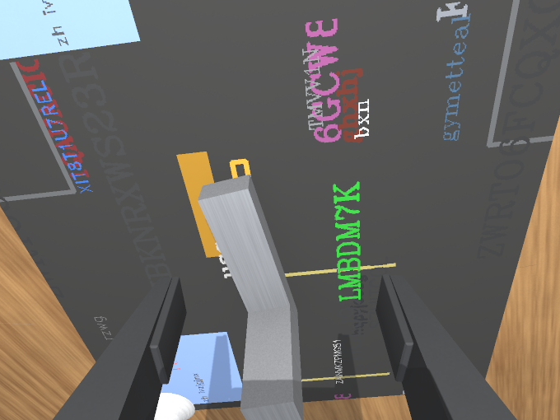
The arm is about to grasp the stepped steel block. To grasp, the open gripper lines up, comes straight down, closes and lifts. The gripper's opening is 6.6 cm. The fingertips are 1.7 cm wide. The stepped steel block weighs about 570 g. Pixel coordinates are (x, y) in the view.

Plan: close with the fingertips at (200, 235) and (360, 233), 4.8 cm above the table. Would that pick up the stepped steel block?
No.
